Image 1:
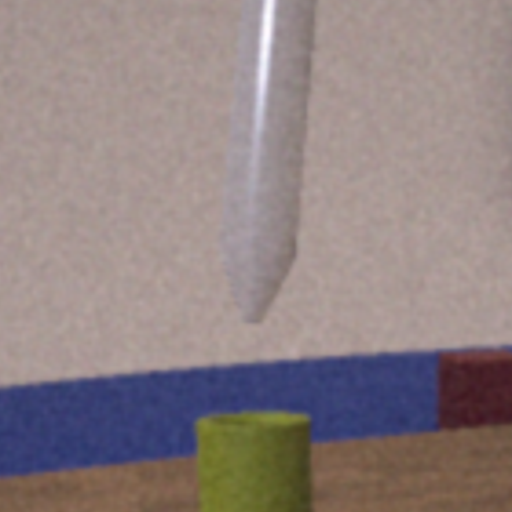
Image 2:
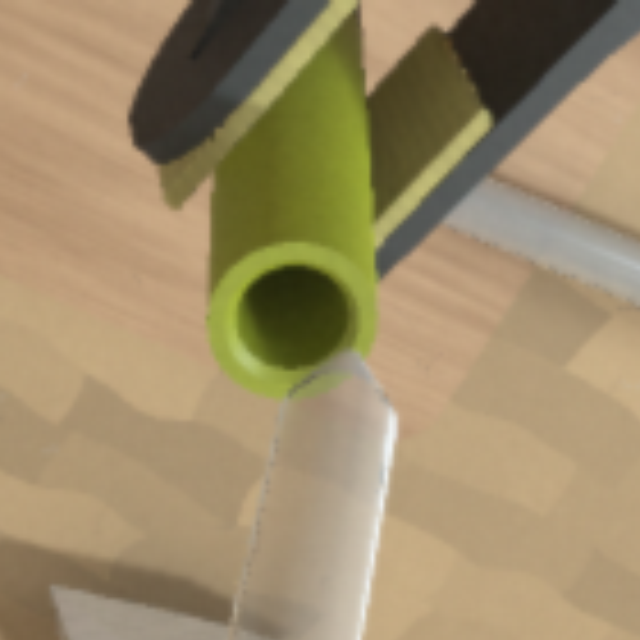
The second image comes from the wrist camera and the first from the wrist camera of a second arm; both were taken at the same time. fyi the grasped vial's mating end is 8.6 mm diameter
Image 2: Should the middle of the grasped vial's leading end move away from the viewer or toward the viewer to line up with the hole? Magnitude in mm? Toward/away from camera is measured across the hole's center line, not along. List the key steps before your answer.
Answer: Image 2: tip at (348, 362), hole at (292, 324)
Image 1: tip at (252, 322), hole at (253, 419)
Let g be the gap along the axis, d the offset away from image 2's camera, and s the offset to the right in image 2
s ≈ 4.3 mm
In image 2 it looks 2.8 mm out along the axis: 0.54 g + 0.84 d - 0.02 s = 2.8
In image 1 it looks 11.0 mm out along the axis: 0.99 g + 0.08 d - 0.09 s = 11.0
Solving: g = 11.8 mm, d = -4.2 mm
Answer: 4.2 mm away
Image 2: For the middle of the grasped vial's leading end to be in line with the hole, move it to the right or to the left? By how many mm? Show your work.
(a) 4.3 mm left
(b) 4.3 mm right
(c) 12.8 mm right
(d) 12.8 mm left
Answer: Tip at (348, 362), hole at (292, 324)
Gap along the axis ≈ 11.8 mm
Pushed straight in, it lands at (345, 273)
Its miss has a component of 54.5 px to the right
Scale that way ≈ 12.65 px/mm
Offset = 54.5 / 12.65 = 4.3 mm
Answer: a
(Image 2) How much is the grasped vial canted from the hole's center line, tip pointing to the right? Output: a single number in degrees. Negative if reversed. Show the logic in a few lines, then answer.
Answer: Tip at (348, 362)
20 mm back along its center line: (315, 533)
If it were straight, that would be at (355, 536)
The difference has a component of 40.4 px to the left
At about 14.68 px/mm, that's 40.4 / 14.68 = 2.8 mm
Its back end leans asin(2.8 / 20) = 8° that way, so its tip points to the right
Answer: 8
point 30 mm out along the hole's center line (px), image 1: (247, 171)
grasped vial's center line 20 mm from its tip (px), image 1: (265, 152)
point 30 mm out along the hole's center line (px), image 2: (294, 569)
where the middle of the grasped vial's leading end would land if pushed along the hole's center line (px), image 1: (255, 425)
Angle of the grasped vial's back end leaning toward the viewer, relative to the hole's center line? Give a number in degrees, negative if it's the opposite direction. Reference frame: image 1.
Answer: -5
